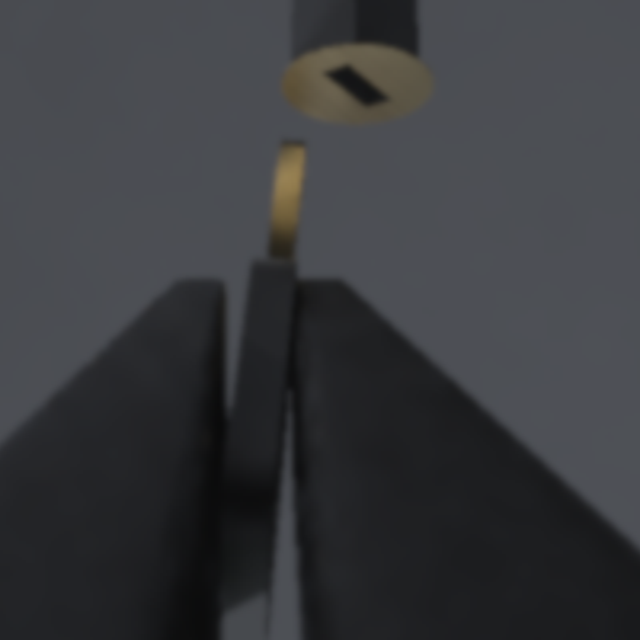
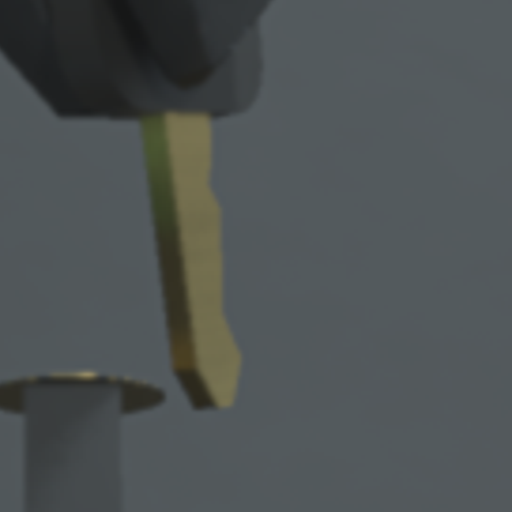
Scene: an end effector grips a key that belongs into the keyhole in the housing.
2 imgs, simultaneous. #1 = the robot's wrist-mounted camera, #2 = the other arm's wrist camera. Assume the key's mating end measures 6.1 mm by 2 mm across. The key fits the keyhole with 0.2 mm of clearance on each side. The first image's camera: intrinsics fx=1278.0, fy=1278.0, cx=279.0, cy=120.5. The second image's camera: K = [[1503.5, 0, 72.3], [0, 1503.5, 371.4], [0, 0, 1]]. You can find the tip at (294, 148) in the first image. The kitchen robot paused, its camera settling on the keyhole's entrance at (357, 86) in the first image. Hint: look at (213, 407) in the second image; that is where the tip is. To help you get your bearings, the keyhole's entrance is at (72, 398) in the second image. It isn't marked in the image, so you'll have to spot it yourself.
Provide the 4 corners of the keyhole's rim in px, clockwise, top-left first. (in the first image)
(321, 72), (348, 63), (392, 99), (366, 107)
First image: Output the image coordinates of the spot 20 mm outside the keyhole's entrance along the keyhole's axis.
(360, 325)
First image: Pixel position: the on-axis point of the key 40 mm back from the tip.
(244, 585)
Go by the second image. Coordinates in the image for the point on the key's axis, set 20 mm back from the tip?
(175, 112)
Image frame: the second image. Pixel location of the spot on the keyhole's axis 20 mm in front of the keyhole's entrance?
(72, 111)
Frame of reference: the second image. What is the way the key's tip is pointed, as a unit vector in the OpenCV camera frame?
[0.13, 0.99, 0.06]
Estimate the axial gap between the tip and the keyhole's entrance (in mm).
0.5 mm
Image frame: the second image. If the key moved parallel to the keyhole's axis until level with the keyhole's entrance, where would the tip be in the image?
(213, 414)
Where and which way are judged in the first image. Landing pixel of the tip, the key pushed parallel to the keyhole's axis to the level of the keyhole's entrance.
(294, 143)
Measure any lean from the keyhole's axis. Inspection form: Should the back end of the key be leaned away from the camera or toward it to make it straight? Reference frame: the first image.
The back end should be leaned 19° away from the camera.
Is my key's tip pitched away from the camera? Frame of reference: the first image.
Yes.
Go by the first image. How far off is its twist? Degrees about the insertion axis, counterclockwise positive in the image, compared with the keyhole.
-36
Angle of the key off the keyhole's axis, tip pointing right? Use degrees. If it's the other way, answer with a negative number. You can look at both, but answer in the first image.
3
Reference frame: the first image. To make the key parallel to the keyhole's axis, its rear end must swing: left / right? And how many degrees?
Right, 3°
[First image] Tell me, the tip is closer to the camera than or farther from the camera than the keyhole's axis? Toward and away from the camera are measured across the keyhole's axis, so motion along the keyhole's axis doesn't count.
Farther
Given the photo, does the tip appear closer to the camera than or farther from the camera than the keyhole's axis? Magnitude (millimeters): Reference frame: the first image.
Farther, 9.4 mm
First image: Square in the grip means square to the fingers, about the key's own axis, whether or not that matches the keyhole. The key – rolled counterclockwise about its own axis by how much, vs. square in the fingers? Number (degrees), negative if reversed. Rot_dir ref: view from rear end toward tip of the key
-1
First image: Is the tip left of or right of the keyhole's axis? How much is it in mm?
Left, 5.2 mm
